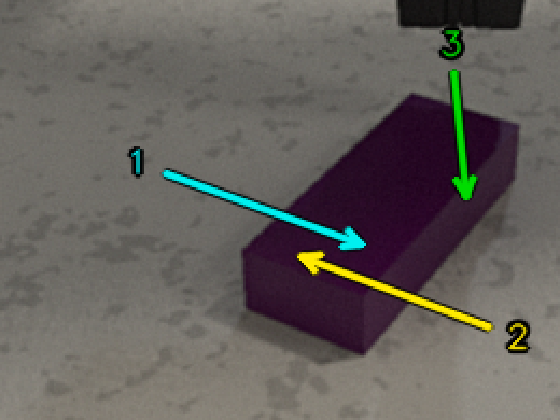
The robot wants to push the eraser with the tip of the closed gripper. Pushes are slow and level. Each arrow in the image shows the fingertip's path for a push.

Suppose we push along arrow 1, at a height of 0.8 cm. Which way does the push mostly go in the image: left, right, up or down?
right

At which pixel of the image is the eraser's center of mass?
[390, 211]

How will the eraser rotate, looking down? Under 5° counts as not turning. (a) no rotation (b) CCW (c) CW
b
